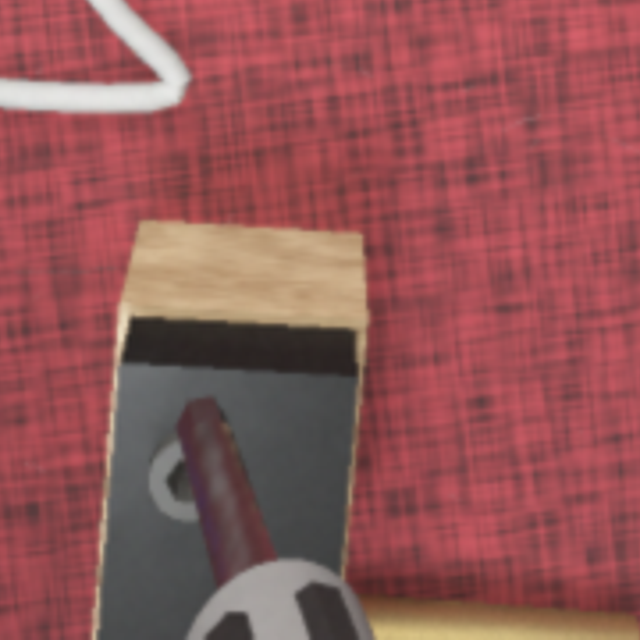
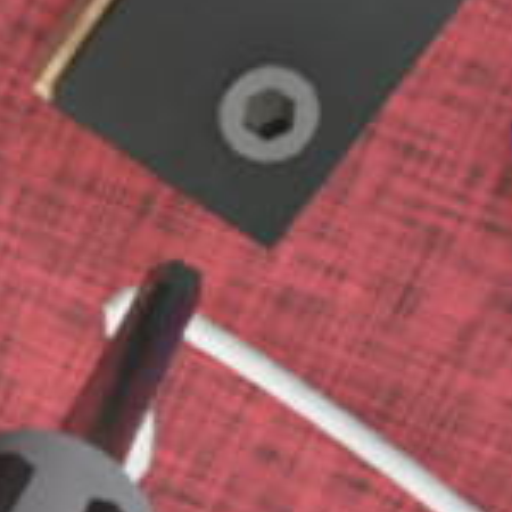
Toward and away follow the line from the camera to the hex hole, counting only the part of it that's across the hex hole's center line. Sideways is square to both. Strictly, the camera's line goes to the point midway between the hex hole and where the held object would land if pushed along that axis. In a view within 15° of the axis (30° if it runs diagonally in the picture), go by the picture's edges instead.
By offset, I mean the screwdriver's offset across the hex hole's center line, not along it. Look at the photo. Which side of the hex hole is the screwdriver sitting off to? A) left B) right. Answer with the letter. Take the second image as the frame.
A
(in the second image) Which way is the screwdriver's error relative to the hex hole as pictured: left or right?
Left
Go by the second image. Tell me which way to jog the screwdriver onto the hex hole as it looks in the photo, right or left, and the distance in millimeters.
Right, 23 millimeters
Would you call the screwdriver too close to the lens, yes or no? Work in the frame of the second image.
No
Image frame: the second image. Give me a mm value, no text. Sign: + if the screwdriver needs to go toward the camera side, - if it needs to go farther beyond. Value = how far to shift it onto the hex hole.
12
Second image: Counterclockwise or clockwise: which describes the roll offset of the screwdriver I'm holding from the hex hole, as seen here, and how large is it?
Counterclockwise, 7°.
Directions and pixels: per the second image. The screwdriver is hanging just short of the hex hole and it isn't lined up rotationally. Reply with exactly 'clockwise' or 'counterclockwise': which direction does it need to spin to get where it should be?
clockwise
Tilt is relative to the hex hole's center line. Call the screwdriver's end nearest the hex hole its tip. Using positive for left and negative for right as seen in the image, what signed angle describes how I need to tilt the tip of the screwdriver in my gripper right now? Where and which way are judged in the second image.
16°
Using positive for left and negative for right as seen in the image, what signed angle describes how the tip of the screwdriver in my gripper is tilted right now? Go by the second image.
-16°
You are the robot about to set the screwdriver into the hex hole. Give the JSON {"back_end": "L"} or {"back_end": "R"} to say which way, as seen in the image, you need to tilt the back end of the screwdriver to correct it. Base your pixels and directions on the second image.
{"back_end": "R"}
